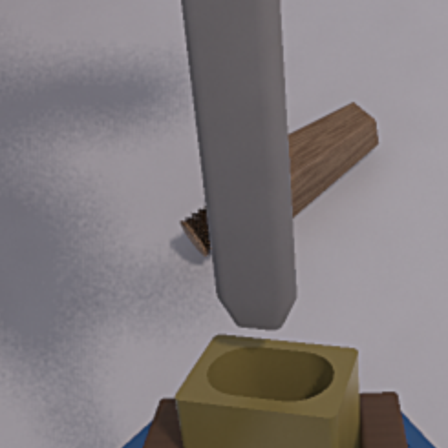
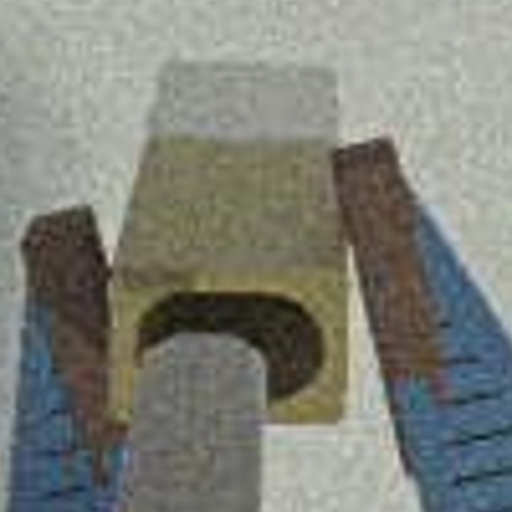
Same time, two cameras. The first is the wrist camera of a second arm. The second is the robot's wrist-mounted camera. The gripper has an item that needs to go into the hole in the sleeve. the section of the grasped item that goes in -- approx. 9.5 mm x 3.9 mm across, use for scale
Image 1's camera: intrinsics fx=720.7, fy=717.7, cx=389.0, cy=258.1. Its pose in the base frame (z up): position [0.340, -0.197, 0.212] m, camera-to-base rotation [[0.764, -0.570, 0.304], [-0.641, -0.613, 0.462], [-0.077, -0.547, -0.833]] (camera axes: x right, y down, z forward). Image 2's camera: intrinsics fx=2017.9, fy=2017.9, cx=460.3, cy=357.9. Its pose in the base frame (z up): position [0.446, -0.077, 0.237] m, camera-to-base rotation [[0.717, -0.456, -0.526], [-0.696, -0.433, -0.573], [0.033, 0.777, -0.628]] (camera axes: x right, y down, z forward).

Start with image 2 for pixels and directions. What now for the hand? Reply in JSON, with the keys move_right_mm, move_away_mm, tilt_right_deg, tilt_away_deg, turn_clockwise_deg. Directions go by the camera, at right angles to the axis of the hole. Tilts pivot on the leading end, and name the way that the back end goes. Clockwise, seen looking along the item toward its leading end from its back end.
{"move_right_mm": 1.9, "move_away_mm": 2.0, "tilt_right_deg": 0, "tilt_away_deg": 0, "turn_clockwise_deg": 0}
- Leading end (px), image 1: [259, 323]
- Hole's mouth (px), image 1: [270, 372]
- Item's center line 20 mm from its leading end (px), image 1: [245, 166]
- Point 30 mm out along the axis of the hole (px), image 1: [249, 131]
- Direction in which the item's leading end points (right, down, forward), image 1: [-0.01, 0.88, 0.48]
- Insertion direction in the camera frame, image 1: [-0.01, 0.88, 0.48]
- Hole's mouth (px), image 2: [229, 347]
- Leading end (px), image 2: [205, 348]
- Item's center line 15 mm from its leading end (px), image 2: [196, 429]
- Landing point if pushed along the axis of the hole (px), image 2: [208, 322]
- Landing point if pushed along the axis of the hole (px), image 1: [262, 360]
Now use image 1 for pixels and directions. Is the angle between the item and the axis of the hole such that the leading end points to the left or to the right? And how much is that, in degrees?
0 degrees
